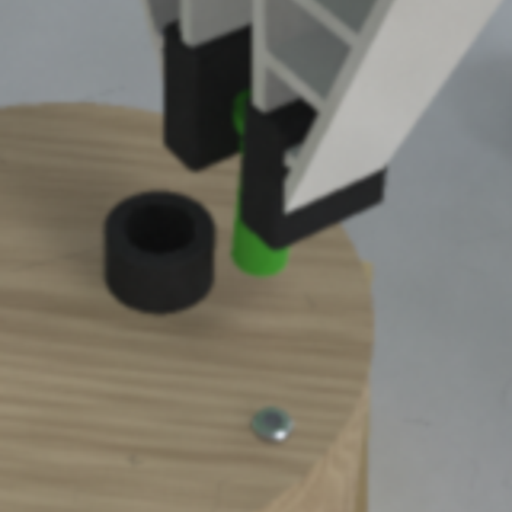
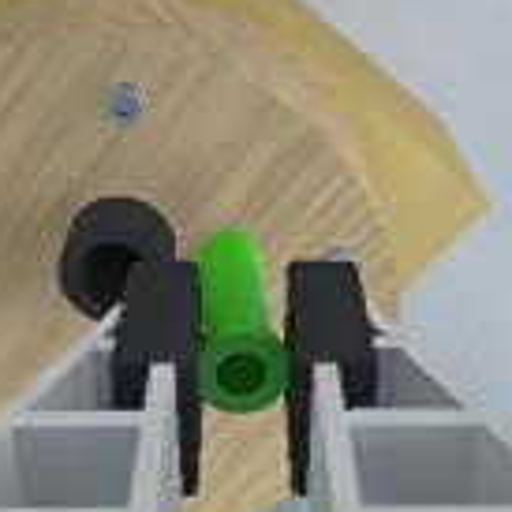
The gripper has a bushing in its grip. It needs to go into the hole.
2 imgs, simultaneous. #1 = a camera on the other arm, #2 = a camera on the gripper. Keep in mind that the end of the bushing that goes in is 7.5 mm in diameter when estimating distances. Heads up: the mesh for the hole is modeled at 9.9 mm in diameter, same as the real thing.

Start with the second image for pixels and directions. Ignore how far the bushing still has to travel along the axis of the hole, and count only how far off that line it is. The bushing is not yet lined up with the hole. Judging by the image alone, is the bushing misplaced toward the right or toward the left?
Toward the right
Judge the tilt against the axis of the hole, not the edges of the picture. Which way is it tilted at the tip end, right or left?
left
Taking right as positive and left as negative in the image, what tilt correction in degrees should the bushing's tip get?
3°
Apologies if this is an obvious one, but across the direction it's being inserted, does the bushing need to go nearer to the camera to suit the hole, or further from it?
further
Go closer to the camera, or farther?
Farther.
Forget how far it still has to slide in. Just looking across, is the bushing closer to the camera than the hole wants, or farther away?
closer
